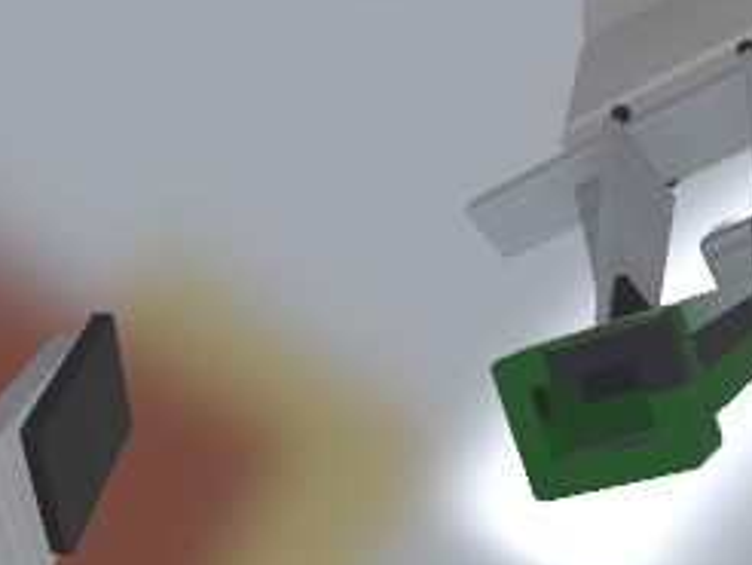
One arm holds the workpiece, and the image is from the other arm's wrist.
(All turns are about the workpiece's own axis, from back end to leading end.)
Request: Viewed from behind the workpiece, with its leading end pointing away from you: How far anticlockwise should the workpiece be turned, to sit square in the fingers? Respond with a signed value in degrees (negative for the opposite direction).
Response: -5
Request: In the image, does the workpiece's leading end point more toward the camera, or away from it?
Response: Toward
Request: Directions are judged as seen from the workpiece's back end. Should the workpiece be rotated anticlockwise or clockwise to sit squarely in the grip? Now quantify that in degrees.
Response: Clockwise, 5 degrees
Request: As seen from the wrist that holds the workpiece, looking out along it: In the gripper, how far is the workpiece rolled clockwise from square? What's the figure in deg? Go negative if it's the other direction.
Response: -5
